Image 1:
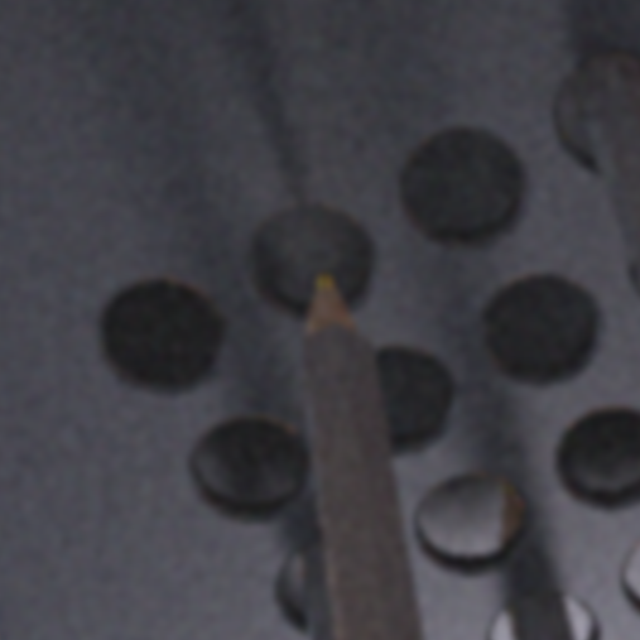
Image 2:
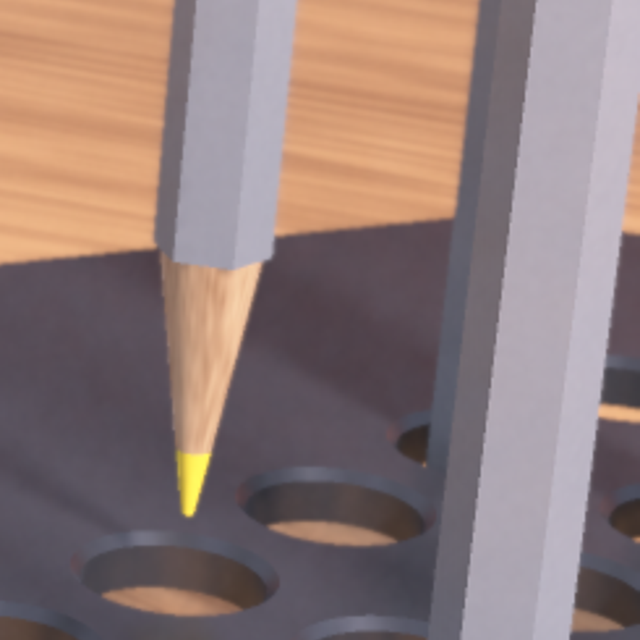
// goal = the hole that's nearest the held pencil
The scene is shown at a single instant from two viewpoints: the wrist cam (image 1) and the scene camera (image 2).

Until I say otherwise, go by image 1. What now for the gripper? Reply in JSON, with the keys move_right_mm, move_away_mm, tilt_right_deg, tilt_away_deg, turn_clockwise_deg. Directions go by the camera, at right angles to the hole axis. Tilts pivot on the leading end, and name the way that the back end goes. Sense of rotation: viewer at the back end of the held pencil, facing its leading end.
{"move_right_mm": -0.7, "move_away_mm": 0.3, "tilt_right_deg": 0, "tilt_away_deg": 0, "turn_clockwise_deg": 0}
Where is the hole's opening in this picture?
(313, 263)
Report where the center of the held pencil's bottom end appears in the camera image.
(323, 276)
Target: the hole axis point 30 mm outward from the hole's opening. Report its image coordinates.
(335, 411)
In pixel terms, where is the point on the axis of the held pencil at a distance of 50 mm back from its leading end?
(365, 544)
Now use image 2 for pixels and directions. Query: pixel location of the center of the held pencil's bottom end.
(187, 512)
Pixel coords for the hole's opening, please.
(174, 572)
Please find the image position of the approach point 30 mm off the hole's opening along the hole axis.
(218, 100)
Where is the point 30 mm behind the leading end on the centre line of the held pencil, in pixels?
(231, 37)
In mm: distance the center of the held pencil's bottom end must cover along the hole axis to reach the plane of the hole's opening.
4 mm
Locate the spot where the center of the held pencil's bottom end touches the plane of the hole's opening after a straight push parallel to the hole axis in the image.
(182, 568)
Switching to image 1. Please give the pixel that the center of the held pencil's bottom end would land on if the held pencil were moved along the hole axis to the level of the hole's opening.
(320, 259)
